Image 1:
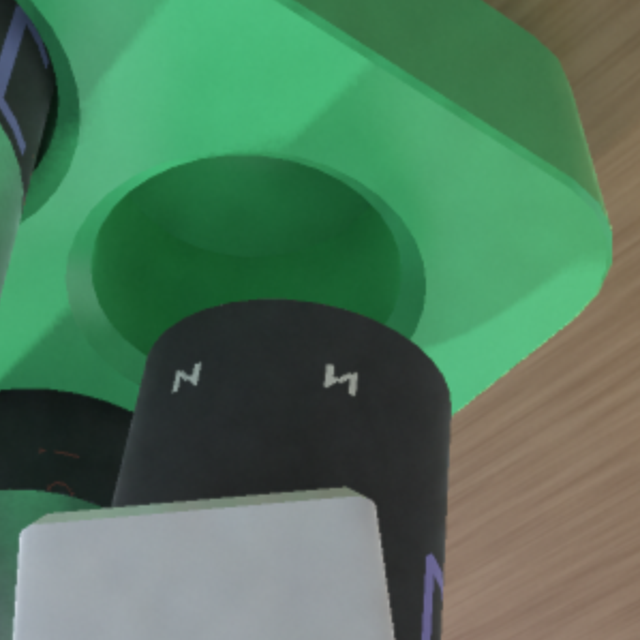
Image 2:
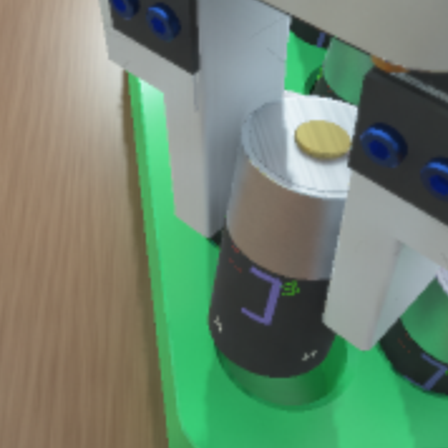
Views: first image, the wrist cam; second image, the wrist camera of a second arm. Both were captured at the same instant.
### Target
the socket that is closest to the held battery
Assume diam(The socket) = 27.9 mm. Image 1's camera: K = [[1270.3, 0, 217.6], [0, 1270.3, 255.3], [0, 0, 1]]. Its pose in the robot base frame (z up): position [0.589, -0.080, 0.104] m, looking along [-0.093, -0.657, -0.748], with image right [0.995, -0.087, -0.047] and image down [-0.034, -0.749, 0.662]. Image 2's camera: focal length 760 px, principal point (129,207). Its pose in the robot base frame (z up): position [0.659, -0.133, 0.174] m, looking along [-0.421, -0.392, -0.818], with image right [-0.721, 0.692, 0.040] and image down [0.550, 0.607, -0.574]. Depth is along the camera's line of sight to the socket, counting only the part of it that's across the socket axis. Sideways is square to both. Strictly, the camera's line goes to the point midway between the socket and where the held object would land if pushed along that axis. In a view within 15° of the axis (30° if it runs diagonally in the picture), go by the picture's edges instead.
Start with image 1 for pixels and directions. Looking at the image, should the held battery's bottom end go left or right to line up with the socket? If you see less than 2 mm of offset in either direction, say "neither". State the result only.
left
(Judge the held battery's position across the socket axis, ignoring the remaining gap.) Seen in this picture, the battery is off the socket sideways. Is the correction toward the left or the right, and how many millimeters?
Toward the left, 5 mm
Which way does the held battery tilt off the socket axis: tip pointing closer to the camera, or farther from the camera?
closer
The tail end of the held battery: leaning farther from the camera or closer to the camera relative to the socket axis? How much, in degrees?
farther, 7.9 degrees
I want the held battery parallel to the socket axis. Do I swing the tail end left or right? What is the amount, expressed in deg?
right, 6.3 degrees
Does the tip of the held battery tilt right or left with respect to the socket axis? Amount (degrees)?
right, 6.3 degrees
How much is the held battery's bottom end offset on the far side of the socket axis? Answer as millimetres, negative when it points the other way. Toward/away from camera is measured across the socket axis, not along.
3
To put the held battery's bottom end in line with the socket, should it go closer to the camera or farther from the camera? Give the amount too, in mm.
closer, 3 mm
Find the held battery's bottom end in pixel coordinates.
(296,392)
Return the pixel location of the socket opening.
(244,294)
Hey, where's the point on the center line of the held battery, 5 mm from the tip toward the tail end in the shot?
(288,442)
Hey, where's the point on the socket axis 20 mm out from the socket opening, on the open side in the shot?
(236,472)
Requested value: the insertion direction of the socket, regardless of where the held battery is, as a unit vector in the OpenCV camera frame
[0.05, -0.66, 0.75]
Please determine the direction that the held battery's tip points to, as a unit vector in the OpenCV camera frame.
[0.16, -0.75, 0.64]
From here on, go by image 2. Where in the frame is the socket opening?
(286,341)
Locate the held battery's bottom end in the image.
(269,325)
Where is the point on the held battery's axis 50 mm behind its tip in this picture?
(321,142)
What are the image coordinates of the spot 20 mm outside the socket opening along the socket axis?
(307,297)
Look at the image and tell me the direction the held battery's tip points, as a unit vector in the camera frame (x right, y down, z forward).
[-0.04, 0.71, 0.70]
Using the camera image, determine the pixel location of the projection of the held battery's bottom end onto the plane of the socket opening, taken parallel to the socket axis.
(261,343)
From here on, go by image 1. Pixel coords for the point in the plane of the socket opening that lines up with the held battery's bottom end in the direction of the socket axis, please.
(296,318)
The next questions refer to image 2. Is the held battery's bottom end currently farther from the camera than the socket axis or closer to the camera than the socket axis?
closer
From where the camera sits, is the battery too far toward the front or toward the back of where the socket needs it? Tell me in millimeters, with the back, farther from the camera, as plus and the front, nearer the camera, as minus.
-3 mm
